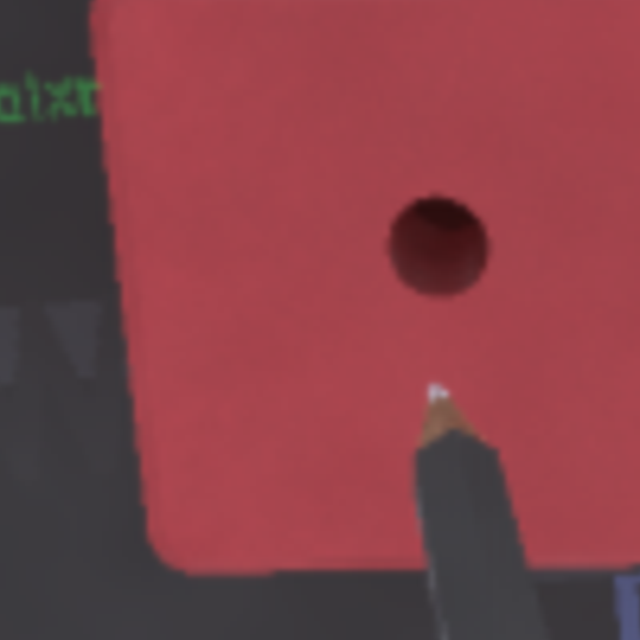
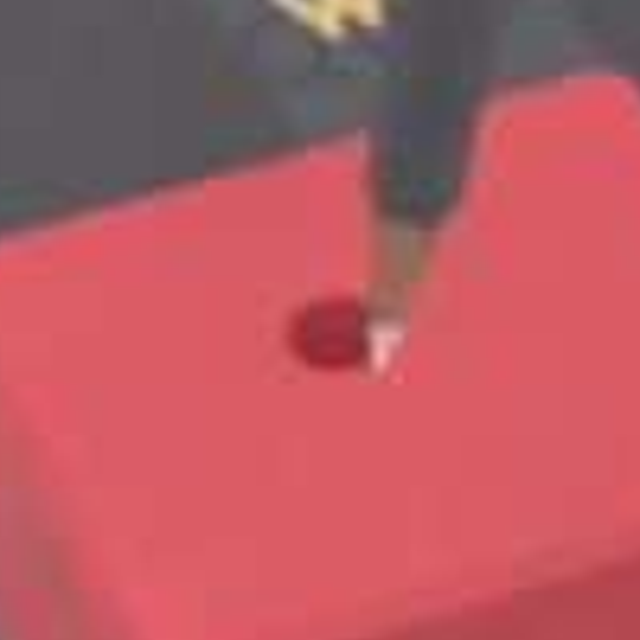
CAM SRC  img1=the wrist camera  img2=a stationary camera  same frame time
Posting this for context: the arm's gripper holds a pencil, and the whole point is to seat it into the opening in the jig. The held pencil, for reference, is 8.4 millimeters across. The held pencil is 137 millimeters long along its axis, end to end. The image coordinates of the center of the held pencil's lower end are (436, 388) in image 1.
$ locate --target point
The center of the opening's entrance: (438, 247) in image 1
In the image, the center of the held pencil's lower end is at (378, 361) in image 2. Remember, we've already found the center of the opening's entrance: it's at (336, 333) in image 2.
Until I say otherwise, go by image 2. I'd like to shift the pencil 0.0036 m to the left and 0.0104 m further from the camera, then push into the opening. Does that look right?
No. Tilt the pencil's back end 8° to the left, pivoting on its leading end. Then make that move, and guide it straight in.
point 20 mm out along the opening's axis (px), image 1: (427, 304)
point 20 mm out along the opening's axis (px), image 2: (332, 162)
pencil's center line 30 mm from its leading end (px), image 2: (430, 104)
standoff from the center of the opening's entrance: 0.0073 m
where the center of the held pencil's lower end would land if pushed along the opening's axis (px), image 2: (379, 421)
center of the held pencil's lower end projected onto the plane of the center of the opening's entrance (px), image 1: (440, 366)

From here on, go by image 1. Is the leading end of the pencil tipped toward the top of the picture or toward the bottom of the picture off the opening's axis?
up

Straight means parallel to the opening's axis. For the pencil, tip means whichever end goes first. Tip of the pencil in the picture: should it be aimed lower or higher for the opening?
lower
